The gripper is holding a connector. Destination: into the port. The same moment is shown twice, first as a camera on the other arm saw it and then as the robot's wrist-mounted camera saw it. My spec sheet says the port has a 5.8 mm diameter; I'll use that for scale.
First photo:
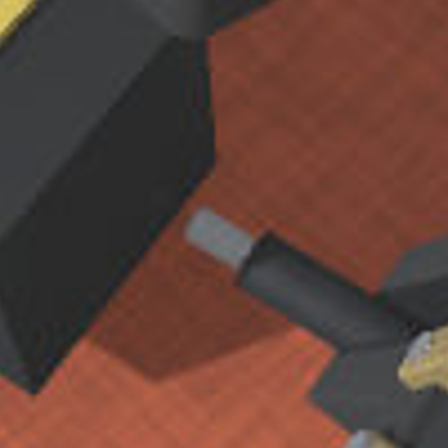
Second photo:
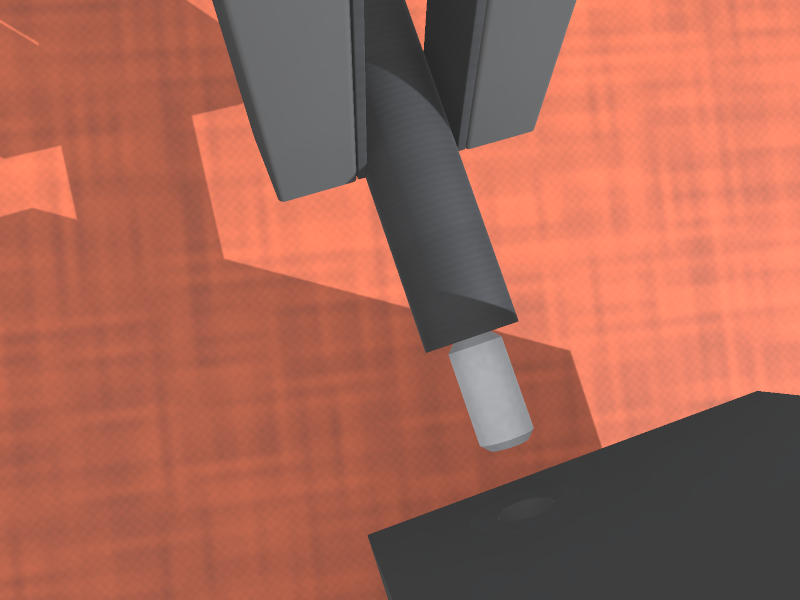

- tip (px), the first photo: [192, 220]
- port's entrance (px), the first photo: [158, 199]
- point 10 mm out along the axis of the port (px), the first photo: [212, 231]
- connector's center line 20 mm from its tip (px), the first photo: [303, 290]
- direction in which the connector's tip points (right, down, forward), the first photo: [-0.82, -0.51, 0.26]
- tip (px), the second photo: [509, 444]
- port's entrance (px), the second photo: [525, 509]
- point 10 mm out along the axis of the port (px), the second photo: [493, 411]
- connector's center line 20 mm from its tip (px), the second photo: [442, 251]
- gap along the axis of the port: 7 mm
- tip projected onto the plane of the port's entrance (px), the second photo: [530, 509]
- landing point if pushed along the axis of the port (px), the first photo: [156, 199]
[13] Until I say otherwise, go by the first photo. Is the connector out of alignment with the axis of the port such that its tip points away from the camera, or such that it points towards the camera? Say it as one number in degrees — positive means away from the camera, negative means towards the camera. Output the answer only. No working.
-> -4
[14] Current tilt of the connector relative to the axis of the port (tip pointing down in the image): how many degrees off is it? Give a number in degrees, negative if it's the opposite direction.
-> -1
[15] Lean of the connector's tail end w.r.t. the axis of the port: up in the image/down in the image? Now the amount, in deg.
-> 1° down
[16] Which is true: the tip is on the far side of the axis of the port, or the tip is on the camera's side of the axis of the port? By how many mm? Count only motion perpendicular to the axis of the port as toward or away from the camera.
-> 1 mm to the camera's side
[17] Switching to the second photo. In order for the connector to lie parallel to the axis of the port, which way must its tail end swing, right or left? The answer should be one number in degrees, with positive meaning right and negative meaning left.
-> +1
